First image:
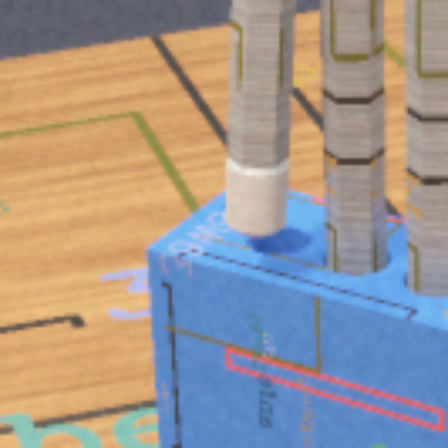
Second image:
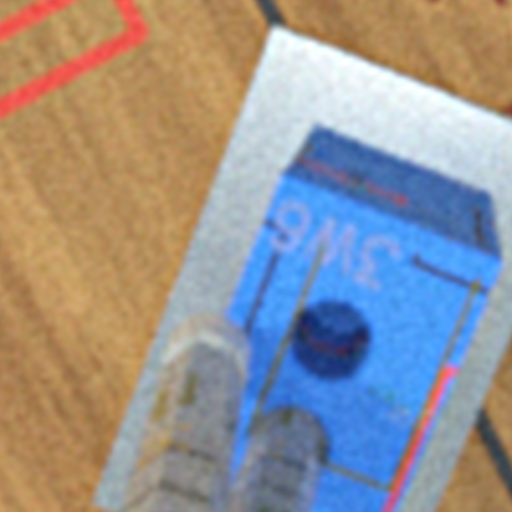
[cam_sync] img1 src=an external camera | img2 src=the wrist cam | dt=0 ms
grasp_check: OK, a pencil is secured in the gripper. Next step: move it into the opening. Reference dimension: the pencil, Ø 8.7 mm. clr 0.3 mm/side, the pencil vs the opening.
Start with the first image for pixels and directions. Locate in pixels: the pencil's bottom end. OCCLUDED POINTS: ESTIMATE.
(255, 227)

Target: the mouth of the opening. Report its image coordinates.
(278, 238)

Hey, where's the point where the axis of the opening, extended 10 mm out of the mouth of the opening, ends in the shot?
(276, 177)

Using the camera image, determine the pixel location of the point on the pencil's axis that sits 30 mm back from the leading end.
(263, 25)

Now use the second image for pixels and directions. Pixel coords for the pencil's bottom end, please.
(209, 349)

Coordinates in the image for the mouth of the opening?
(330, 341)

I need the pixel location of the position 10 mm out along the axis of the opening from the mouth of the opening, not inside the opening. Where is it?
(324, 362)

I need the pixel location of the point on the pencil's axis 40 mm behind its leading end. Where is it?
(180, 484)

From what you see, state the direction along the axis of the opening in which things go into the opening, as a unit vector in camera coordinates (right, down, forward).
[0.07, -0.18, 0.98]

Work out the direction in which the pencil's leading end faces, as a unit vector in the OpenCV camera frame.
[0.00, -0.24, 0.97]

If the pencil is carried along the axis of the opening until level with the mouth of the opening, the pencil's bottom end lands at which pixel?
(219, 332)

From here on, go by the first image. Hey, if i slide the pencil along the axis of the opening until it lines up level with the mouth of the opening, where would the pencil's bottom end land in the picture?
(257, 278)

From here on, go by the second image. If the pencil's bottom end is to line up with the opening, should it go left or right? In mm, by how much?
Right, 12.4 mm

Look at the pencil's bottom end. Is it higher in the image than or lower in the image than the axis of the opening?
Higher

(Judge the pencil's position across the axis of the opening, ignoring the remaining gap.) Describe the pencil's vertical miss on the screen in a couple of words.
Too far up

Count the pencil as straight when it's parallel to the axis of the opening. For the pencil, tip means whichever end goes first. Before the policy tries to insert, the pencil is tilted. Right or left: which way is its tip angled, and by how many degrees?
Left, 4 degrees

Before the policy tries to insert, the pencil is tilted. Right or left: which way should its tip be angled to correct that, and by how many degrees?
Right, 4 degrees

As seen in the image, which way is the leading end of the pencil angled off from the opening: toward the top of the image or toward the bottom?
top

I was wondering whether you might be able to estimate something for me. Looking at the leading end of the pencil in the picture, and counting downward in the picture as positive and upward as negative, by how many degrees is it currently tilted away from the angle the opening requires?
-4°

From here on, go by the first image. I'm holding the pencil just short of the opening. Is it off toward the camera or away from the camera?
It's off toward the camera.

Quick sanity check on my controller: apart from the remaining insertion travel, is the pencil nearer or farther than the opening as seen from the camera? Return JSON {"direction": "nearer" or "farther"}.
{"direction": "nearer"}
